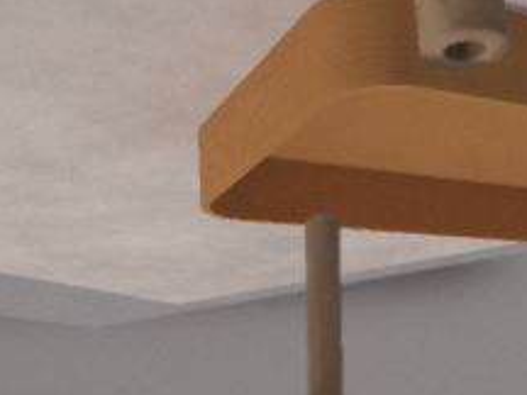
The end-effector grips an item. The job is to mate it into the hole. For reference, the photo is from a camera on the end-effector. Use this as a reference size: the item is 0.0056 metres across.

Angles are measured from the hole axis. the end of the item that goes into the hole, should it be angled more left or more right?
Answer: left

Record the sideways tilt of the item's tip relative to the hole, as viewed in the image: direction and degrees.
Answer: Right, 2.8°

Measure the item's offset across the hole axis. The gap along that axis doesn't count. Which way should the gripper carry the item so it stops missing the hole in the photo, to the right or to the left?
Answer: It should carry it to the right.

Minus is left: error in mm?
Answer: -25.8 mm

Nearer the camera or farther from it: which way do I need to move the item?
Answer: Farther from it.

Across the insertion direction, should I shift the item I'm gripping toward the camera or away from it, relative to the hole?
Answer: I should shift it away from the camera.
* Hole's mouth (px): (464, 50)
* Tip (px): (322, 216)
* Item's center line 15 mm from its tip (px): (323, 307)
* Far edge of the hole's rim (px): (463, 60)
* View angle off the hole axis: 64.6°
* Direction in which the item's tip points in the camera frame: [-0.03, -0.99, 0.16]
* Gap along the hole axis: 27.7 mm
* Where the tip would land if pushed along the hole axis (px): (312, 57)
